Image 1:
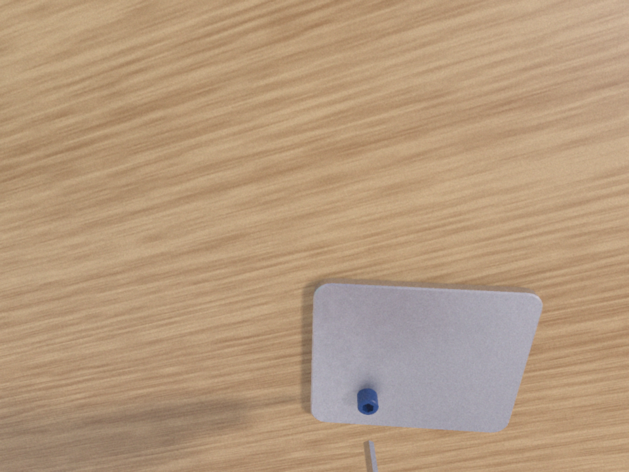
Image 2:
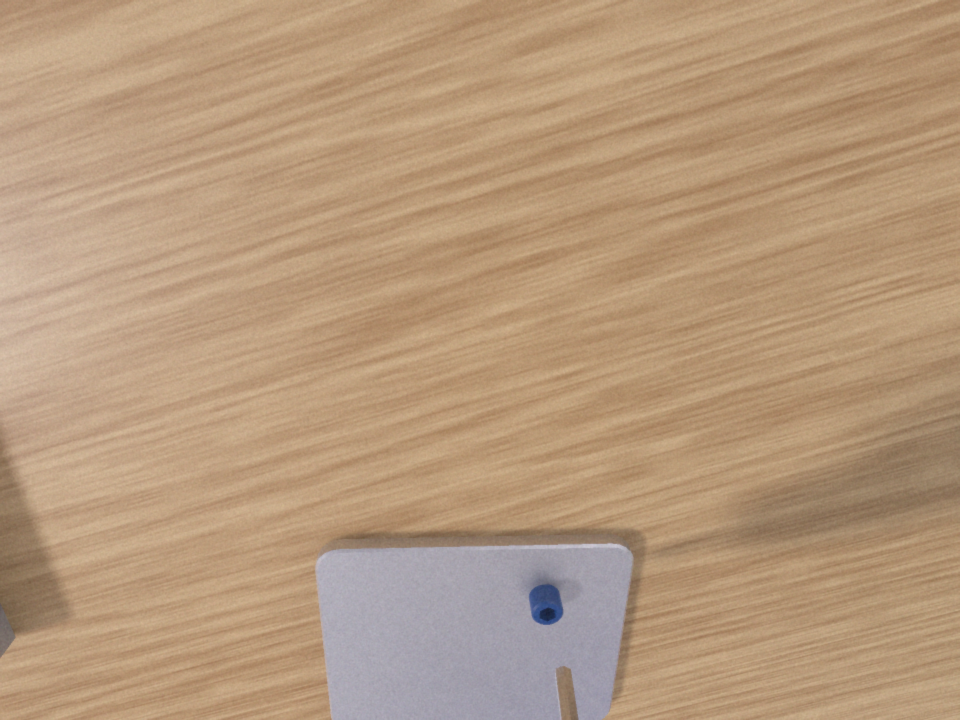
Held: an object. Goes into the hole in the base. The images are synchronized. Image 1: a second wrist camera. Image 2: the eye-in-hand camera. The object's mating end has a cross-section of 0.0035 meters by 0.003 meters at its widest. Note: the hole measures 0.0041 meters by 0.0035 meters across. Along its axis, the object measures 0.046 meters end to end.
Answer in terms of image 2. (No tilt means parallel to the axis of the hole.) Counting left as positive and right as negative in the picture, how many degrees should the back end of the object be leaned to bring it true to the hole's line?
-3°
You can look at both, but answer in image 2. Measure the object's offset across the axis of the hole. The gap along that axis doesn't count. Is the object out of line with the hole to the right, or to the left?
right
